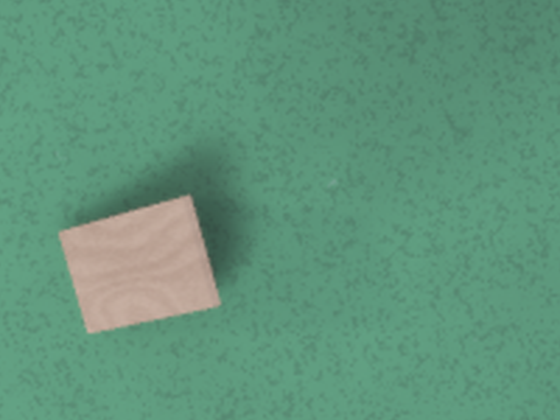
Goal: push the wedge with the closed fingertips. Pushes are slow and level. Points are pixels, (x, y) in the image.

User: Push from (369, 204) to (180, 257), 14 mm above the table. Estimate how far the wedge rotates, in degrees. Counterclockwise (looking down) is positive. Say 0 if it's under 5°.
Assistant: 0

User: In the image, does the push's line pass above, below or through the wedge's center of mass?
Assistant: Through it

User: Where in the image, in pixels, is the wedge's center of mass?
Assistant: (154, 261)

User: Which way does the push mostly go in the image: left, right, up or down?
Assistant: left
